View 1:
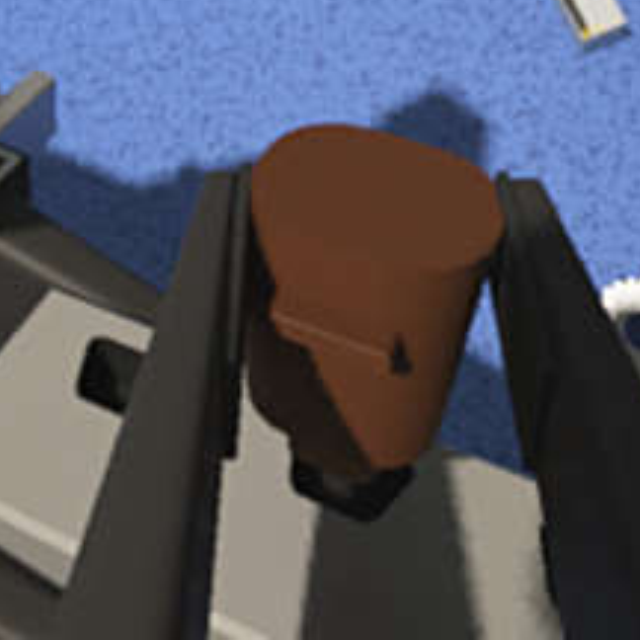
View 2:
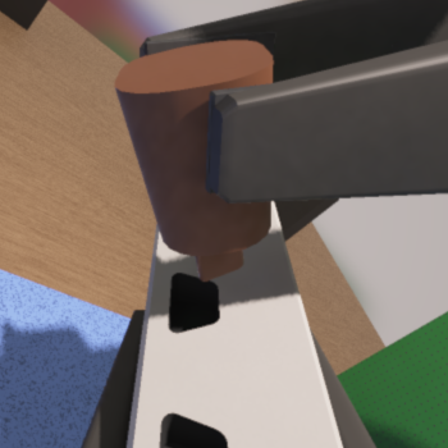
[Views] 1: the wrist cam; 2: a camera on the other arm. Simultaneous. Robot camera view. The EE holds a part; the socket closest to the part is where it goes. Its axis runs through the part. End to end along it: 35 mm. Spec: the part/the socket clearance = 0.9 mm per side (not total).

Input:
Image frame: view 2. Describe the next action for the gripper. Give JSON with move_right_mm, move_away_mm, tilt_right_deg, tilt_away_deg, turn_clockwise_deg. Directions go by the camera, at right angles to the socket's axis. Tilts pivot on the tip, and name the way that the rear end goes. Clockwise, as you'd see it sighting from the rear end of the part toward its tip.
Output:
{"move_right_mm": -4.3, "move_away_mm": -0.7, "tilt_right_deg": 10, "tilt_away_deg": -1, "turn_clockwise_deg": 2}
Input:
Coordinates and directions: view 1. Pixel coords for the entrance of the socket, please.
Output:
(343, 473)
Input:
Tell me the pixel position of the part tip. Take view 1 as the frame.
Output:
(336, 444)
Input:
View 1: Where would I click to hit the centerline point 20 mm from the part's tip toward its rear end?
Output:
(359, 304)
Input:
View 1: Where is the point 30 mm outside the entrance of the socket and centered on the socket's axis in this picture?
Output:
(352, 302)
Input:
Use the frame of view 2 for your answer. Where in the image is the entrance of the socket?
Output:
(194, 300)
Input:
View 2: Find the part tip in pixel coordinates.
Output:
(219, 254)
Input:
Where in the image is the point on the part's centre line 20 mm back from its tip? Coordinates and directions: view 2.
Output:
(205, 156)
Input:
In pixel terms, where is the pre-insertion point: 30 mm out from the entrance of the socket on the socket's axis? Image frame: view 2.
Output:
(198, 167)
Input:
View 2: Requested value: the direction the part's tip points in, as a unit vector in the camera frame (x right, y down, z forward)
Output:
[0.16, 0.85, 0.51]
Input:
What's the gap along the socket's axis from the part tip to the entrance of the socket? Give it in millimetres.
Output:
11.6 mm
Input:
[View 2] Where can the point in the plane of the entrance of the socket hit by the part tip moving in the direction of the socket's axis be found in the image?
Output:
(216, 299)
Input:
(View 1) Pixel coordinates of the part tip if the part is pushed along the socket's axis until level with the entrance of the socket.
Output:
(333, 506)
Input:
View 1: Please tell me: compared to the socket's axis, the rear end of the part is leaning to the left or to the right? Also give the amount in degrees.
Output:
right, 5 deg
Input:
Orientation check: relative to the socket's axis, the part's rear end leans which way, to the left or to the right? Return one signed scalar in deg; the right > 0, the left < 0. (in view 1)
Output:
5
